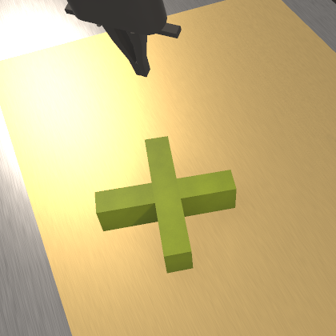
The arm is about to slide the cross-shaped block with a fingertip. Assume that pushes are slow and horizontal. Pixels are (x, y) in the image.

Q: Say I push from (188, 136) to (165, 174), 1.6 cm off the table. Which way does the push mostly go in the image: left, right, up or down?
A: down

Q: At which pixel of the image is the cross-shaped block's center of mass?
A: (167, 200)

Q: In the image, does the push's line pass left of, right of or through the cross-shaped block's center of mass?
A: Left of it

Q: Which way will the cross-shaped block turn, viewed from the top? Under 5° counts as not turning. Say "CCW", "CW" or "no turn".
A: CCW
